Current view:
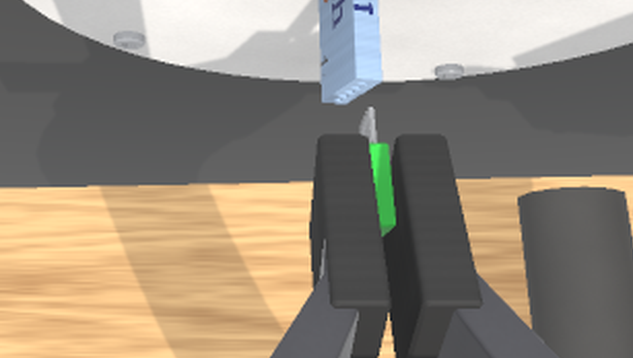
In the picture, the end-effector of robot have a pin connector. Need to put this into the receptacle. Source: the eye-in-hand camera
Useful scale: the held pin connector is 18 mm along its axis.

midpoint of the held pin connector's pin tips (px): (366, 116)
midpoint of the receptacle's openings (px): (350, 91)
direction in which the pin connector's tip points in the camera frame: [-0.03, -0.92, 0.39]
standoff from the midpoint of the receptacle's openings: 3.3 mm

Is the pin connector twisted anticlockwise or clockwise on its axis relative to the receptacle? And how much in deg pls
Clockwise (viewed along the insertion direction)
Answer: 17 degrees anticlockwise

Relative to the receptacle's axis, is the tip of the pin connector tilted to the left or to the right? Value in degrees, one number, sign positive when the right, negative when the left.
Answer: -2

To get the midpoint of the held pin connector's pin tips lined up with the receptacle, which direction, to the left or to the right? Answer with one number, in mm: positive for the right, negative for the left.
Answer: -2.2

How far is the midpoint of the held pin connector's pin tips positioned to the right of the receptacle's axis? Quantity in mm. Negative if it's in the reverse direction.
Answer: 2.2
